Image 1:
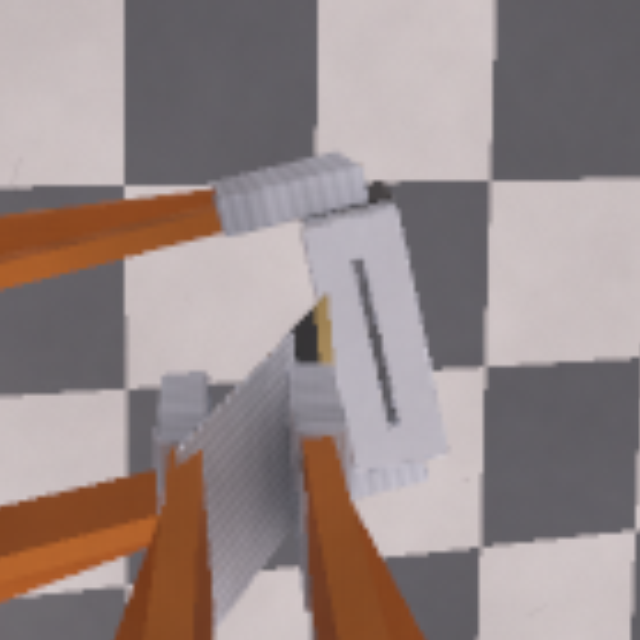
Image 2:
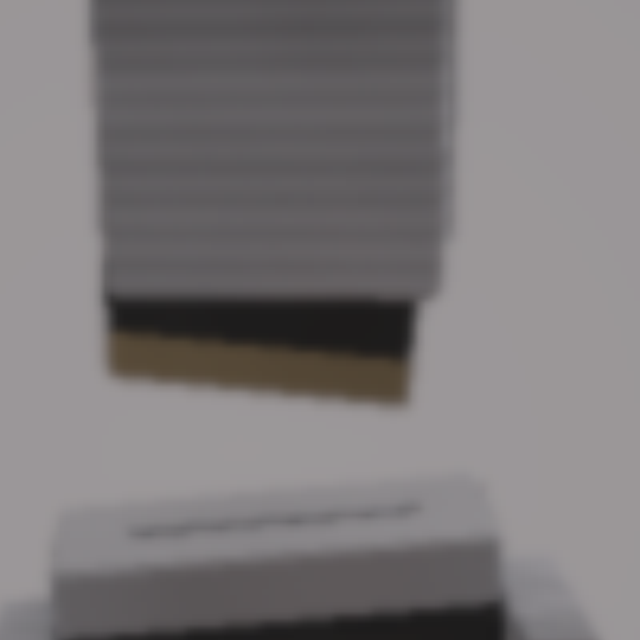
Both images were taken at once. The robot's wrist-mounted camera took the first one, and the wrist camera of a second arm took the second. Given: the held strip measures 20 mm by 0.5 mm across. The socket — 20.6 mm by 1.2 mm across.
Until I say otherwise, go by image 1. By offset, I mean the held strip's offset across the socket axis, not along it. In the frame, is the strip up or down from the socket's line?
It's down from the line in the frame.
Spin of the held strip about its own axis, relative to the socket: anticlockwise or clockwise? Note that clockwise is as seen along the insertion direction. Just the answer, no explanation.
Clockwise
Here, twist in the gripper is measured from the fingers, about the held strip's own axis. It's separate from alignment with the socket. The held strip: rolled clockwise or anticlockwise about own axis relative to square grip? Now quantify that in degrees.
Anticlockwise, 2°
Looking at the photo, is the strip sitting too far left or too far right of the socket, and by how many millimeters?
Too far left, 5 mm
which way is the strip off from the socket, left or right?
left
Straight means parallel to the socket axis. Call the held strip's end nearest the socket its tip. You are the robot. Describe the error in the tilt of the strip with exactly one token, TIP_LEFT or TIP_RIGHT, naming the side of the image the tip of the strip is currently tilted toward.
TIP_RIGHT
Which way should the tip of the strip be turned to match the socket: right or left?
Left
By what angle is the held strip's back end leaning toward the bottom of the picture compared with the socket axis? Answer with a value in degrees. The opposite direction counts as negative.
+10
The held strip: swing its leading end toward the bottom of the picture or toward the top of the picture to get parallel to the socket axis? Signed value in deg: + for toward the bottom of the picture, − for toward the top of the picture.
+10
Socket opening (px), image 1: (375, 343)
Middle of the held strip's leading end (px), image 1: (332, 379)
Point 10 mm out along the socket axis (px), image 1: (380, 366)
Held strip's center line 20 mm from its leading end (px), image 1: (262, 464)
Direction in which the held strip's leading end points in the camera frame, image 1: [0.41, -0.36, 0.84]
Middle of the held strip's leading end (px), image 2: (257, 389)
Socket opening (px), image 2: (271, 520)
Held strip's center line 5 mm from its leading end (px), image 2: (258, 332)
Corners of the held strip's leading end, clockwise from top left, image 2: (113, 372), (404, 401), (403, 407), (112, 378)
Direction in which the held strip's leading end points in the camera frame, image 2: [-0.01, 0.71, 0.71]
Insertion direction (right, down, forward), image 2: [0.09, 0.92, 0.37]
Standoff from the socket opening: 12 mm
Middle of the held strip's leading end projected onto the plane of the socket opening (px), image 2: (271, 552)
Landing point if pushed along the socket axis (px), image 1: (330, 351)
